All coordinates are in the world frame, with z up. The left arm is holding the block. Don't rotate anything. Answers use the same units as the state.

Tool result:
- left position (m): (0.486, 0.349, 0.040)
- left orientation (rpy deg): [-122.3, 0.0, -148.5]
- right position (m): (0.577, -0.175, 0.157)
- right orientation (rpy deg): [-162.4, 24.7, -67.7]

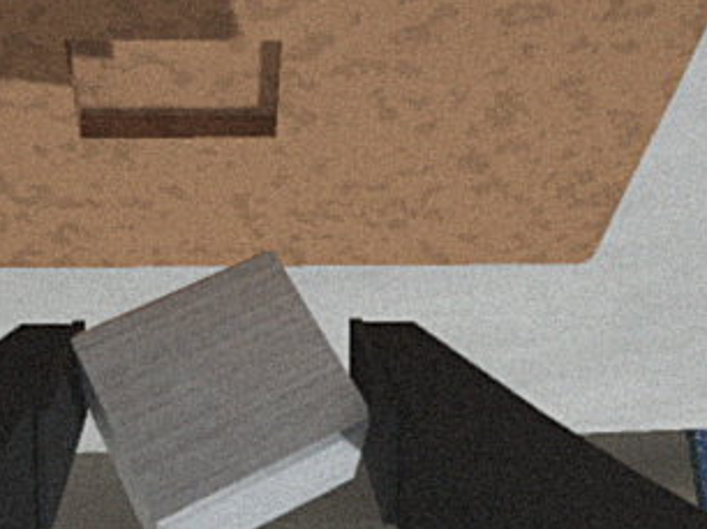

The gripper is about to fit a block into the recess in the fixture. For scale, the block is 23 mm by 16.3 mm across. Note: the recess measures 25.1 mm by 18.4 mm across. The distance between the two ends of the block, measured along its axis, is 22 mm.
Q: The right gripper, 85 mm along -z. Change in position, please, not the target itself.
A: (0.000, 0.000, -0.085)
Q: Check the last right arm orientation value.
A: [-162.4, 24.7, -67.7]
